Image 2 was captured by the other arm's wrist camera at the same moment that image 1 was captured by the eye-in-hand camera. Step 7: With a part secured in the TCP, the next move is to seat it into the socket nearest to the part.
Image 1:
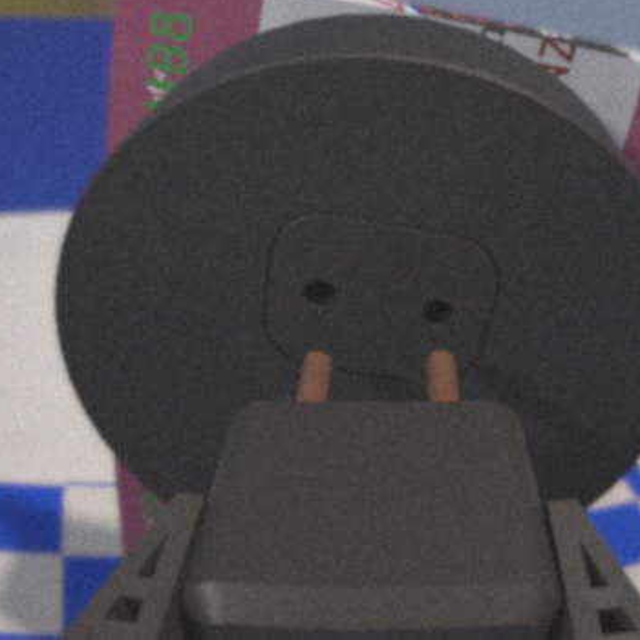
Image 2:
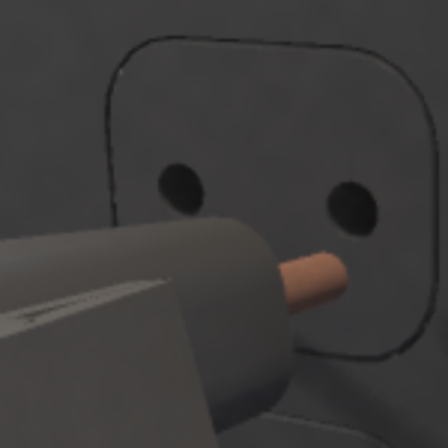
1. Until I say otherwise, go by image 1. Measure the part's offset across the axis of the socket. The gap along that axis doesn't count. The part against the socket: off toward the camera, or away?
away

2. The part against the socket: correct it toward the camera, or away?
toward the camera

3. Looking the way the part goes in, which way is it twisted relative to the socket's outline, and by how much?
Counterclockwise, 11°

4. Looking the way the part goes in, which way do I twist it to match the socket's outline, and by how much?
Clockwise, 11°

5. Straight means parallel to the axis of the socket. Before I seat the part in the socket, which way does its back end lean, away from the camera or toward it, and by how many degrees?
Toward the camera, by 5 degrees.
